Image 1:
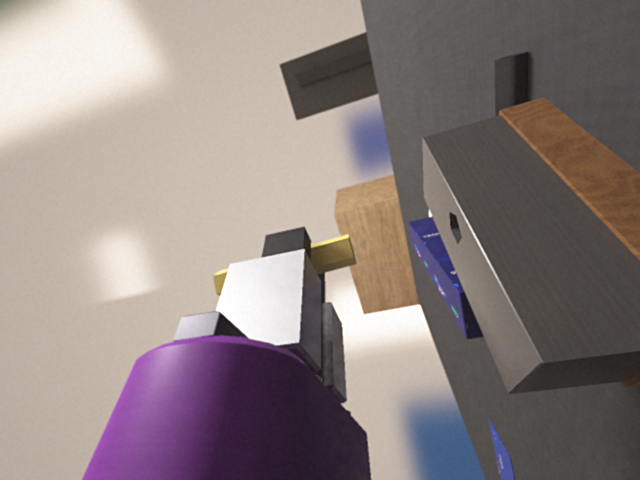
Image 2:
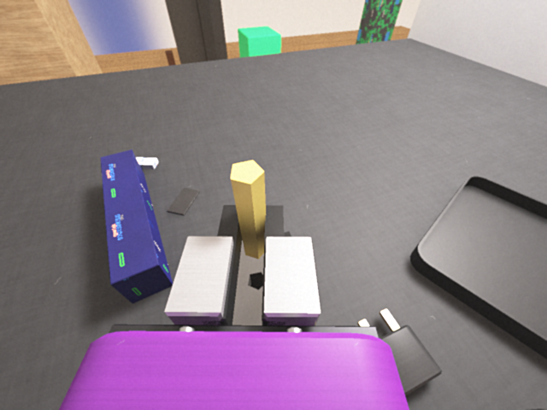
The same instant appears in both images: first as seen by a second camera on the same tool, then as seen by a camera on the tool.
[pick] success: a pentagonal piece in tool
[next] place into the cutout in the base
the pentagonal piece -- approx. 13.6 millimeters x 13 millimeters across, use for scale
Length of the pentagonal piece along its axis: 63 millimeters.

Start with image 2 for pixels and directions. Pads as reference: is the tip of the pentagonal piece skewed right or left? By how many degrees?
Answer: Right, 1°
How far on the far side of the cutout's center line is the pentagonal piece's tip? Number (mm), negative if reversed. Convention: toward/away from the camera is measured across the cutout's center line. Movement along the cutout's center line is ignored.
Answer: 0.1
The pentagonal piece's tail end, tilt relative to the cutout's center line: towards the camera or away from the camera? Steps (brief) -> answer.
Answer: Tip at [255, 248]
50 mm back along its center line: [248, 193]
If it were straight, that would be at [250, 188]
The difference has a component of 4.3 px towards the camera
At about 1.56 px/mm, that's 4.3 / 1.56 = 2.8 mm
Its tail end leans asin(2.8 / 50) = 3° that way, so its tip points away from the camera
So: Towards
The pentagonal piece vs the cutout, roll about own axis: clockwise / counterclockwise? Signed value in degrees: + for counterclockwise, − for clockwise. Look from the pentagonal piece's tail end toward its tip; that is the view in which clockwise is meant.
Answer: 5
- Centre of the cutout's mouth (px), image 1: [454, 227]
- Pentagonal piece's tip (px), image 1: [352, 248]
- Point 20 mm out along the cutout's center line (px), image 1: [404, 238]
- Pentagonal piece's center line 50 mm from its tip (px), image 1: [246, 277]
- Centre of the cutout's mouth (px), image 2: [256, 280]
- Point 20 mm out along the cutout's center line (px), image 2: [255, 267]
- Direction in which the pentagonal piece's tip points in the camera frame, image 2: [0.00, 0.63, 0.77]
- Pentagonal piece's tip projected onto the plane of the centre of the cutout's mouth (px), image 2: [258, 280]
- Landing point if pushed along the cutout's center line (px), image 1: [454, 225]
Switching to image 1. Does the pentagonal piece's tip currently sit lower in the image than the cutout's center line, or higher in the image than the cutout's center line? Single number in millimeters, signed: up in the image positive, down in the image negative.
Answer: 0.9
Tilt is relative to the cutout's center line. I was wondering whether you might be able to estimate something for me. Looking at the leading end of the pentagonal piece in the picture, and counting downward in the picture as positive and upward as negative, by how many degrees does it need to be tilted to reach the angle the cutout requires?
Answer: +3°
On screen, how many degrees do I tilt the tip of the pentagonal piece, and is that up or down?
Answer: 3°, down
